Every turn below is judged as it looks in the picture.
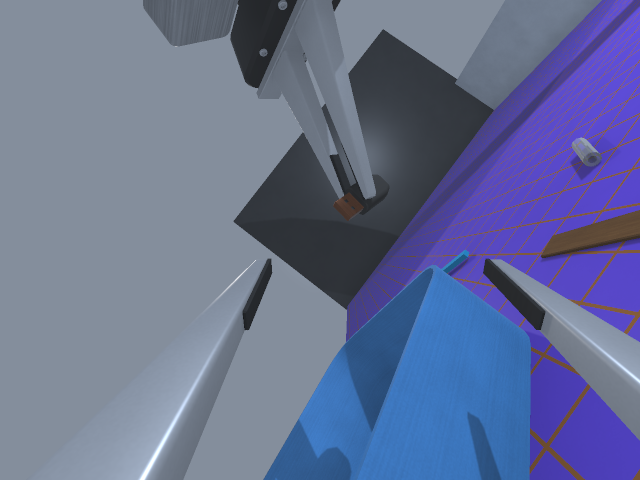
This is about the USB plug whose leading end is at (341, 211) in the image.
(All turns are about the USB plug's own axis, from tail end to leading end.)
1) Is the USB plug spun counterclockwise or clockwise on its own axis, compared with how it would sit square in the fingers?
counterclockwise
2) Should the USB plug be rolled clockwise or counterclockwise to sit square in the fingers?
clockwise
